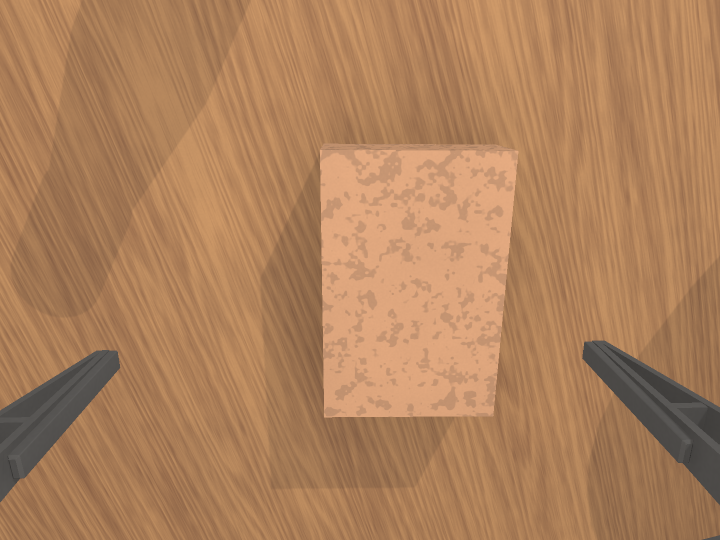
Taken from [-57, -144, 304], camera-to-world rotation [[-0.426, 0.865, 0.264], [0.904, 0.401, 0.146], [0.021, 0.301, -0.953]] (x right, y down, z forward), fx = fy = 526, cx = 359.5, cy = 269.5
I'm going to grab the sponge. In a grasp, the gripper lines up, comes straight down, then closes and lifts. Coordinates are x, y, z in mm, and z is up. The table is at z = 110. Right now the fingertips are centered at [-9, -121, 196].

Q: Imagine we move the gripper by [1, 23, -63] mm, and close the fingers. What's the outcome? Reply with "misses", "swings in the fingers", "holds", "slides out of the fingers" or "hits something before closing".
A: holds

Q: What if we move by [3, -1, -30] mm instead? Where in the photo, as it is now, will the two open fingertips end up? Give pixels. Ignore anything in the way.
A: [158, 318] and [529, 311]

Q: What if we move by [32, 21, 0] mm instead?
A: [162, 495] and [584, 484]
